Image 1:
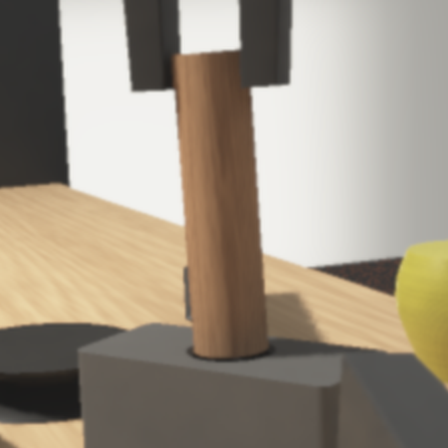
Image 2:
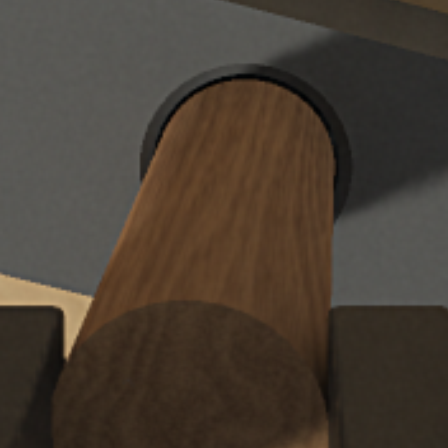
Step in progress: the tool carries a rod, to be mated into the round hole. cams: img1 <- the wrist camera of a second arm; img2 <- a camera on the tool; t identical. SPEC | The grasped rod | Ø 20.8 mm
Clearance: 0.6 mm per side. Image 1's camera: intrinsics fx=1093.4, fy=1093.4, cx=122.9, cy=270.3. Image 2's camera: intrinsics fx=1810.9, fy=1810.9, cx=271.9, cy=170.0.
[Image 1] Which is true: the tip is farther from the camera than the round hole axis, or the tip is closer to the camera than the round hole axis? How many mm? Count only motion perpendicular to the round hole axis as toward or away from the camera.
0 mm
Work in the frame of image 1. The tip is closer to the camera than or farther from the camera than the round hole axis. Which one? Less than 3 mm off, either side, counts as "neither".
neither
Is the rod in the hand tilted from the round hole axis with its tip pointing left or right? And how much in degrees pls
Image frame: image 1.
right, 2.2°
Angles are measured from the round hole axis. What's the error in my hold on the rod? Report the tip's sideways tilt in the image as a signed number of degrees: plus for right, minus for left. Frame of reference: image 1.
2.2°
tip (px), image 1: (231, 347)
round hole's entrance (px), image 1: (230, 350)
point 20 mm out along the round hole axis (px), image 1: (228, 280)
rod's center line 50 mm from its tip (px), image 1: (218, 169)
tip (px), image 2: (245, 166)
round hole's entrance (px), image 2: (245, 168)
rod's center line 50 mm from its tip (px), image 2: (217, 299)
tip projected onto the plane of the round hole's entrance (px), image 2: (246, 165)
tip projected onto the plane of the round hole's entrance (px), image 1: (231, 349)
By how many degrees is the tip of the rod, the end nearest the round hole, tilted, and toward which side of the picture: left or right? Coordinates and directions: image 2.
2.2° to the right
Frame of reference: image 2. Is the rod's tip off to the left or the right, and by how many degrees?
The right, 2.2°
